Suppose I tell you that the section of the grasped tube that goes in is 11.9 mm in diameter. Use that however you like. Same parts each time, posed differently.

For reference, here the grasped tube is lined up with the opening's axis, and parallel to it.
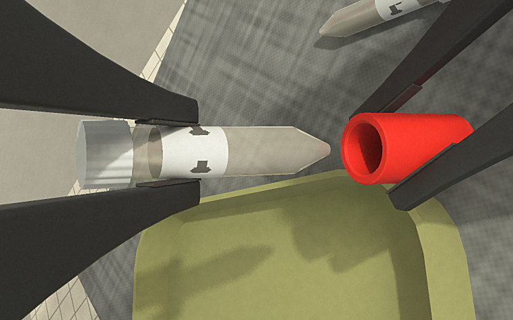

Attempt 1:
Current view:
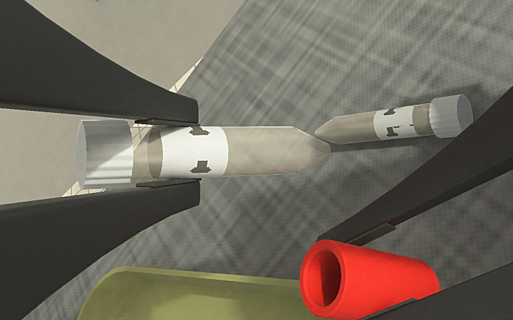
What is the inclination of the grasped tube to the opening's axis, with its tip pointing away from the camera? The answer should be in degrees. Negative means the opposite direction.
-0.4
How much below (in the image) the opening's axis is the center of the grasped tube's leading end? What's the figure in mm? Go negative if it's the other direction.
-32
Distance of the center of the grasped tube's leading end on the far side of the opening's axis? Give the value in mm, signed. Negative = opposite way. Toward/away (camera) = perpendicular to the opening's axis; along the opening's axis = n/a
1
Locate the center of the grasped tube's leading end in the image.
(327, 149)
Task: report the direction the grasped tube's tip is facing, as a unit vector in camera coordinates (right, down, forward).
[0.93, 0.00, 0.36]

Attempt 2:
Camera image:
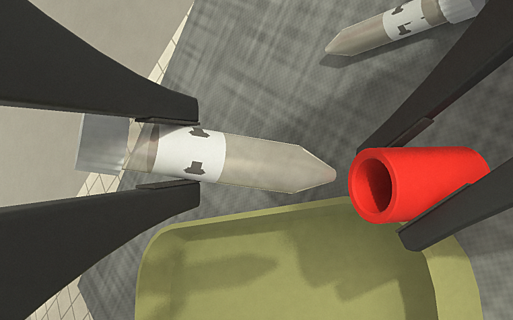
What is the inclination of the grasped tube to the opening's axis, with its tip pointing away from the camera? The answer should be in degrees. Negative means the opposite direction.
-4.5
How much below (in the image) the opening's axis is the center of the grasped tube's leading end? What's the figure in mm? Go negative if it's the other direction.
-3
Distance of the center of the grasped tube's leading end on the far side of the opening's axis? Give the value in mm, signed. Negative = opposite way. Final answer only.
2
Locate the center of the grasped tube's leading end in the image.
(333, 175)
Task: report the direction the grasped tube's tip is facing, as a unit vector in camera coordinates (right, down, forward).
[0.95, 0.16, 0.25]

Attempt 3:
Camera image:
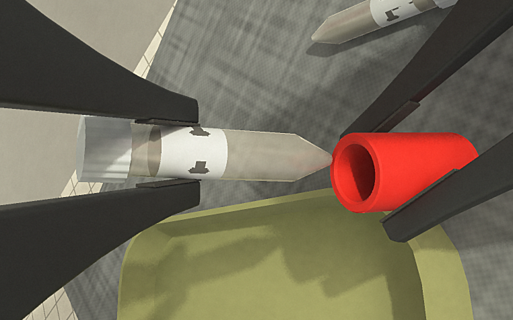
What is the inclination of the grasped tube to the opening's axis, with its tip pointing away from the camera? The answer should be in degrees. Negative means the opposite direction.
-1.2
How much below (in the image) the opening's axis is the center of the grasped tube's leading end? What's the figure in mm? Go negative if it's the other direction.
-3
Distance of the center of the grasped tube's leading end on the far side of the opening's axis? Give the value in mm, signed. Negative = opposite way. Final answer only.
9
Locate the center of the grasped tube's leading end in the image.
(329, 159)
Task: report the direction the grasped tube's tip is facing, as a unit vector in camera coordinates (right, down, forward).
[0.94, 0.06, 0.33]

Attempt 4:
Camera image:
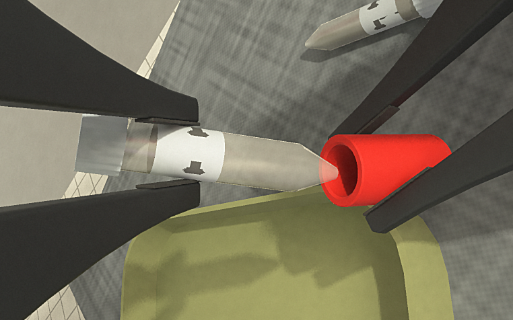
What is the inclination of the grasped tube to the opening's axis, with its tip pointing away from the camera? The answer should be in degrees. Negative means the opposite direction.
-7.0
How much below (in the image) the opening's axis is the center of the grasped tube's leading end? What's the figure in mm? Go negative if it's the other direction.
1
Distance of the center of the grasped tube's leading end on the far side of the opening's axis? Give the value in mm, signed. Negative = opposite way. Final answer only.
-7
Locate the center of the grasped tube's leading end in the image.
(335, 173)
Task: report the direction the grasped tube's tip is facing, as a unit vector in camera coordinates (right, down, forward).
[0.96, 0.15, 0.23]

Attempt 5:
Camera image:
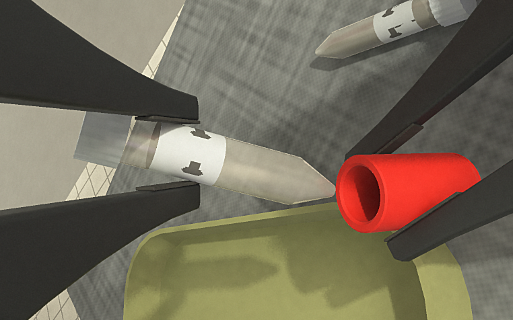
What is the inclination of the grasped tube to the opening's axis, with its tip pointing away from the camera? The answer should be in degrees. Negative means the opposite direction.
-5.5
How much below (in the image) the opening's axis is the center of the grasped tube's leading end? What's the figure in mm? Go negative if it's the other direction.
-1
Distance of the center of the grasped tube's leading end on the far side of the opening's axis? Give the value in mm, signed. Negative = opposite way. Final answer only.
3
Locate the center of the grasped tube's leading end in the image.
(332, 190)
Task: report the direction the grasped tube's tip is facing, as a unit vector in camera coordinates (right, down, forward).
[0.94, 0.26, 0.22]

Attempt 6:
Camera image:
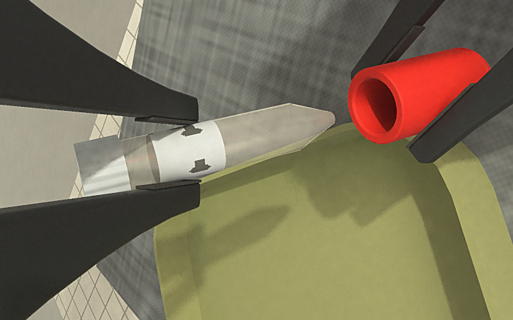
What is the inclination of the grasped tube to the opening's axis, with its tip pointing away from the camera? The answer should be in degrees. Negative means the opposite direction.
-7.3
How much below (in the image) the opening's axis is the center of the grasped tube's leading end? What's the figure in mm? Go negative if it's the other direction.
0
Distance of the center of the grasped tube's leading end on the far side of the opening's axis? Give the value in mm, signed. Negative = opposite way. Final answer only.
6
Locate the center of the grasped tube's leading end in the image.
(331, 117)
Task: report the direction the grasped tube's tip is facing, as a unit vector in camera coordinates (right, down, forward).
[0.95, -0.21, 0.25]

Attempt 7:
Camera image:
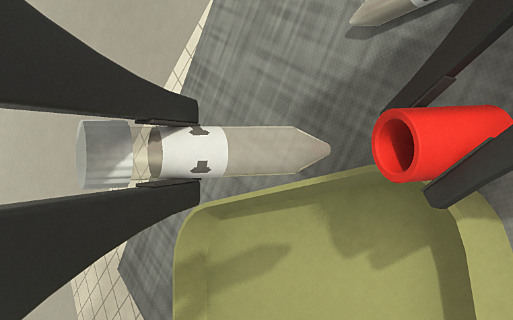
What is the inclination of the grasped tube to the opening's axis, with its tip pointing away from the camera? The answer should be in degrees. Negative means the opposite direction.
4.6
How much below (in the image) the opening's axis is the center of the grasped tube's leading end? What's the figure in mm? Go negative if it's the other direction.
0
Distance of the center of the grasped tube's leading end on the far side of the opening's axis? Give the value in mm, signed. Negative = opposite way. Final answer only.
5
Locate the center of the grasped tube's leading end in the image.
(327, 149)
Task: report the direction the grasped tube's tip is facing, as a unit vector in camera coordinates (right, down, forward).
[0.93, 0.00, 0.36]
